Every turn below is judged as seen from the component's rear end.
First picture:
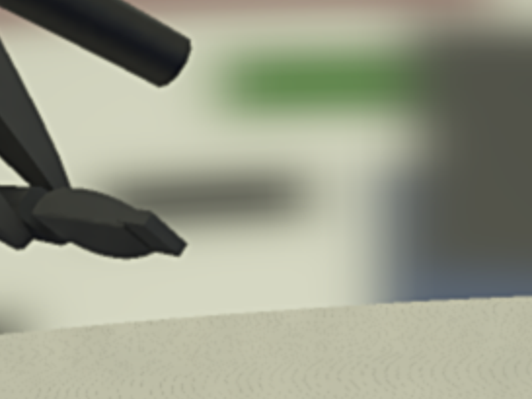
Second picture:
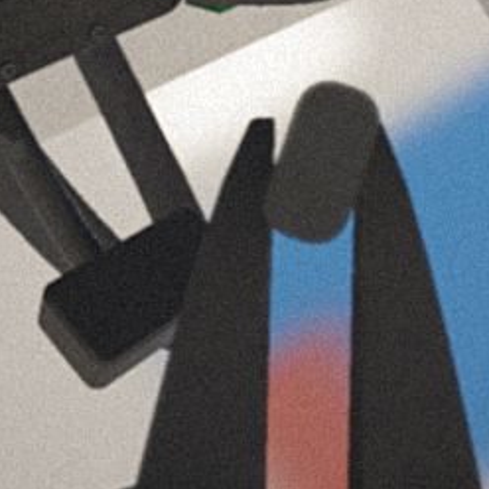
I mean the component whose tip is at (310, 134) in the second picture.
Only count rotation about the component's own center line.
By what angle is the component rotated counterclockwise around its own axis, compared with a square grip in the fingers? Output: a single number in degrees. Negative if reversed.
-17
